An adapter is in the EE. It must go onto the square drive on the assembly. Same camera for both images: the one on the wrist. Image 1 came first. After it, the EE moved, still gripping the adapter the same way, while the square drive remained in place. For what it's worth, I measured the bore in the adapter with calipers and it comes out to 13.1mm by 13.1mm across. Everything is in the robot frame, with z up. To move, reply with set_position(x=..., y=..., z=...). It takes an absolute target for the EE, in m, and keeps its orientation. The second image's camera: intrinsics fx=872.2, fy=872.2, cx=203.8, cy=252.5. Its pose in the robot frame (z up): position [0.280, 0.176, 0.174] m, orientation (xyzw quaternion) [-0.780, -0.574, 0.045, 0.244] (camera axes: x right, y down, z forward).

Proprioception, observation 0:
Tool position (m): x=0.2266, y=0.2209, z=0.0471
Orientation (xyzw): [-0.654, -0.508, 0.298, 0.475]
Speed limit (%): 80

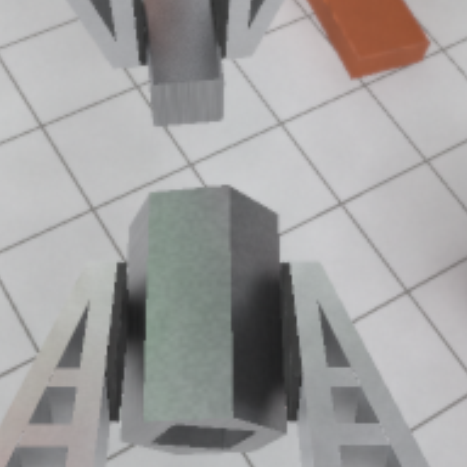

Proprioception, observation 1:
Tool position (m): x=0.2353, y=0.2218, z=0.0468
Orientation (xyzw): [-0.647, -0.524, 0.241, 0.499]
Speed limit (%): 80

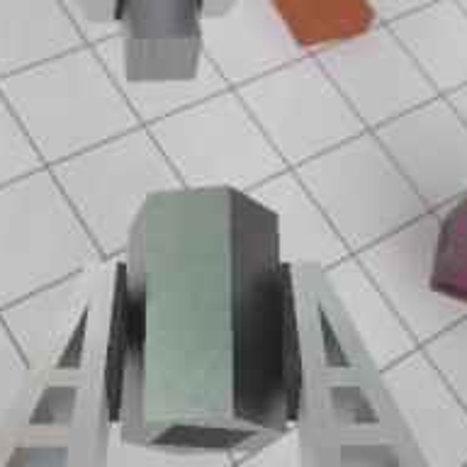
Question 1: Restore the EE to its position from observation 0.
set_position(x=0.2266, y=0.2209, z=0.0471)
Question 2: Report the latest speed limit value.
80%
